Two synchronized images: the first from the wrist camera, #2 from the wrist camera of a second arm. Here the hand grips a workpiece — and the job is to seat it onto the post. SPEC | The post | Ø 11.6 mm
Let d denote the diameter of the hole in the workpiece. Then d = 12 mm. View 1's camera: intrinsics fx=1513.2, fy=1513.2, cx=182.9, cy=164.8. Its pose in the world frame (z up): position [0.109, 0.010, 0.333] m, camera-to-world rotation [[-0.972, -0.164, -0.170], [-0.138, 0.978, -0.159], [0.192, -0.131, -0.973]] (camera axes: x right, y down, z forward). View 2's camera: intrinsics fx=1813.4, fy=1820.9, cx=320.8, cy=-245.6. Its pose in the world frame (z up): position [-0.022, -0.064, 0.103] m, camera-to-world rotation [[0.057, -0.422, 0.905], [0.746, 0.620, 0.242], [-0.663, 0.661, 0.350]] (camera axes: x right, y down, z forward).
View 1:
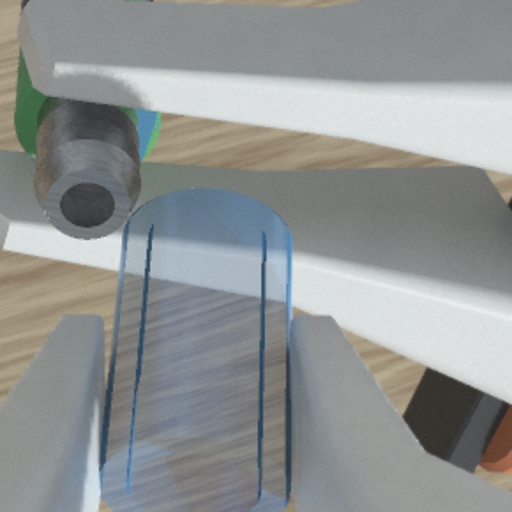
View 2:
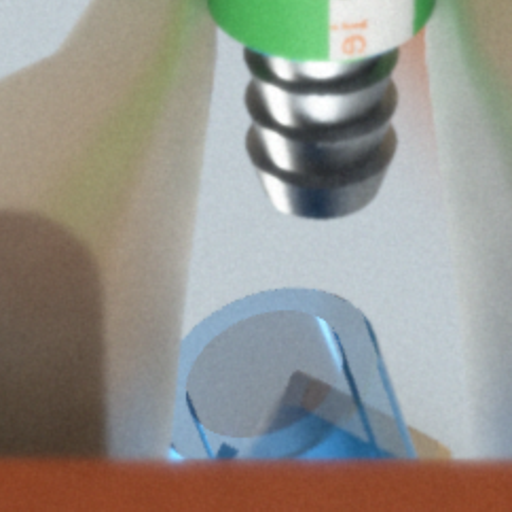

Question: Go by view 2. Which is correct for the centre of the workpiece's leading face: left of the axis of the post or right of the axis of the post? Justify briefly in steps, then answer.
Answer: Leading end at (263, 371), post at (321, 181)
Gap along the axis ≈ 8.3 mm
Pushed straight on, it lands at (262, 282)
Its miss has a component of 59.7 px left
Scale that way ≈ 13.42 px/mm
Offset = 59.7 / 13.42 = 4.4 mm
Final answer: Left
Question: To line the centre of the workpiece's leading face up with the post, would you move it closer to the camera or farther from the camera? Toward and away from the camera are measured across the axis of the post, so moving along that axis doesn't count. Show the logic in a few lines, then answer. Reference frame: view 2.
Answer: View 2: leading end at (263, 371), post at (321, 181)
View 1: leading end at (207, 242), post at (87, 205)
Let g be the gap along the axis, d the offset away from view 2's camera, and s the offset to the right in view 2
s ≈ -4.5 mm
In view 2 it looks 13.6 mm out along the axis: 0.79 g - 0.62 d - 0.01 s = 13.6
In view 1 it looks 12.1 mm across the axis (right is positive): -0.96 d - 0.27 s = 12.1
Solving: g = 8.3 mm, d = -11.3 mm
Final answer: Farther
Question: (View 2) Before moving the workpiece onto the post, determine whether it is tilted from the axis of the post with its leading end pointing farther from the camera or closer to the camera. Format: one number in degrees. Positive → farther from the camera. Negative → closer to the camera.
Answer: -1
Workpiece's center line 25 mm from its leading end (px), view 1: (195, 455)
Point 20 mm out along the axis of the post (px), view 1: (87, 325)
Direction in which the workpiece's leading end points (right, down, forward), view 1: [0.05, -0.74, 0.67]
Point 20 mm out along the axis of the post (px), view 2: (321, 378)
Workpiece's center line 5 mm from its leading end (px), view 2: (282, 419)
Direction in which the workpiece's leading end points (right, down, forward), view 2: [-0.26, -0.86, -0.43]
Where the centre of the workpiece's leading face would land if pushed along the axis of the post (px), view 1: (202, 195)
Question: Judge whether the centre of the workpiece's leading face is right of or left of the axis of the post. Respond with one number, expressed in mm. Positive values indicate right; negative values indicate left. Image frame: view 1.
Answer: 12.2
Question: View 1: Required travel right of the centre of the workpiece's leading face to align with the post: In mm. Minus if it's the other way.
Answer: -12.2
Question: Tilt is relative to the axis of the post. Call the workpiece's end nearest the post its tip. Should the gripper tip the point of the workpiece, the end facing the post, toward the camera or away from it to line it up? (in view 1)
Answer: Away from it
